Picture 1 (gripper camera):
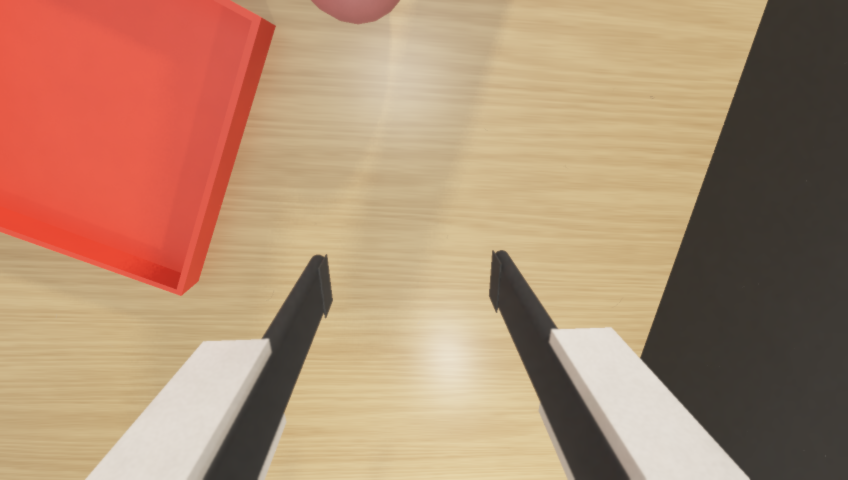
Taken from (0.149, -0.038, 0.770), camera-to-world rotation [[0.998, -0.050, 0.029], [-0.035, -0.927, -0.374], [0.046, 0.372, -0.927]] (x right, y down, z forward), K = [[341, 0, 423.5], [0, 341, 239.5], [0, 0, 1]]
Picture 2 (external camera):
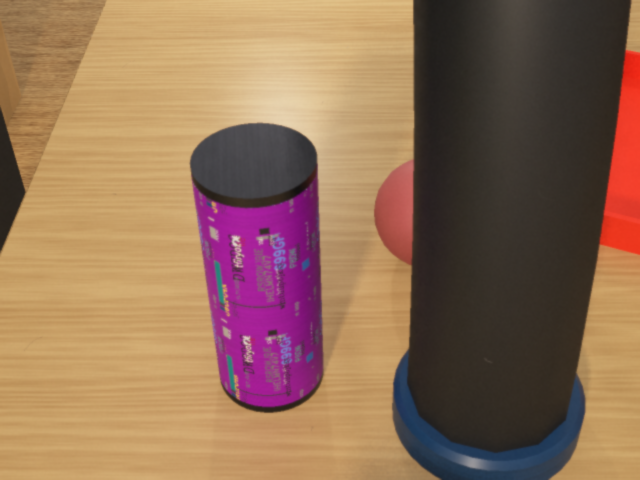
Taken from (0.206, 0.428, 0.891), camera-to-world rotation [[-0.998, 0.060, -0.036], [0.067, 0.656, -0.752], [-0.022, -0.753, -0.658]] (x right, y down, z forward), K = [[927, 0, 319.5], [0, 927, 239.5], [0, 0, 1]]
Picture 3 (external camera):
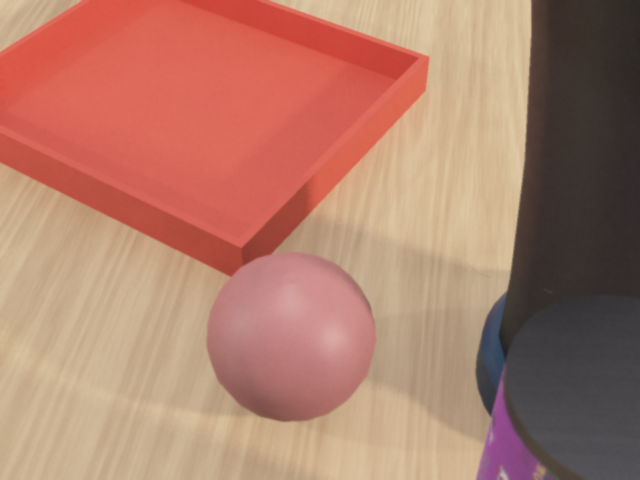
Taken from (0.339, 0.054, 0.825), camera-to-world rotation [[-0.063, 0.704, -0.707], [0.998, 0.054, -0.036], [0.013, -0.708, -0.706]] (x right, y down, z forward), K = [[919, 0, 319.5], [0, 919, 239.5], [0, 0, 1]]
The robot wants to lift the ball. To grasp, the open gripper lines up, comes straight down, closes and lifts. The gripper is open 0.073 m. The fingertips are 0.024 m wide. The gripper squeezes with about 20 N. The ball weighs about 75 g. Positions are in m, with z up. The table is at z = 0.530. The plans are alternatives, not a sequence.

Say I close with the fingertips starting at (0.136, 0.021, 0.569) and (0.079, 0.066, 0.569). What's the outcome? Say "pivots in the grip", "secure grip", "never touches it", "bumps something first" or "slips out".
bumps something first

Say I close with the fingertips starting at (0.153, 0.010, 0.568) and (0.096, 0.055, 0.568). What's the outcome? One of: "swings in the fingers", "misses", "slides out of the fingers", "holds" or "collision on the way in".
holds

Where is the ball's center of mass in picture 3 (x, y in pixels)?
(291, 335)

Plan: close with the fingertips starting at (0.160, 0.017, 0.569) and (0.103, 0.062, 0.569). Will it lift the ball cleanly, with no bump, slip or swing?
Yes.
